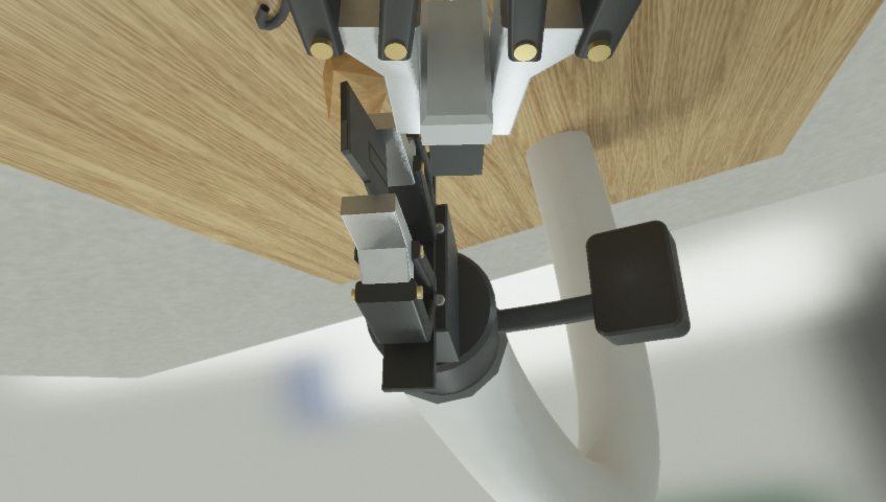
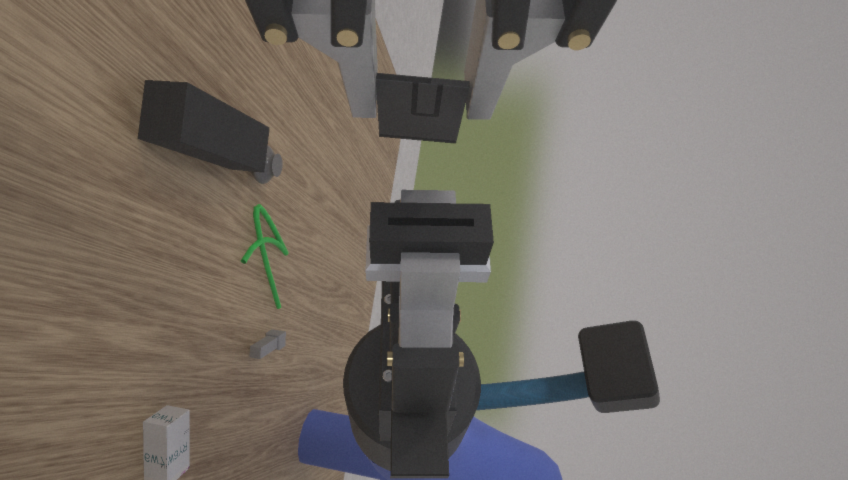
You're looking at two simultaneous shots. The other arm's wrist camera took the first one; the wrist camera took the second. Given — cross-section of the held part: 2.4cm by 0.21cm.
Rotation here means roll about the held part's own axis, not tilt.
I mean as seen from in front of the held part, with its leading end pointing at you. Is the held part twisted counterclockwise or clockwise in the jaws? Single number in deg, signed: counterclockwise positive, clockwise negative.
5

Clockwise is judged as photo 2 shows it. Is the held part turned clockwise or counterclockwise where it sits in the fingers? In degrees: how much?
5° clockwise

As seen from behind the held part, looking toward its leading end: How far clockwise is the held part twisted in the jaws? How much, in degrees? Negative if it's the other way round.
5

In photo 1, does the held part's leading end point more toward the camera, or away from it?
Toward
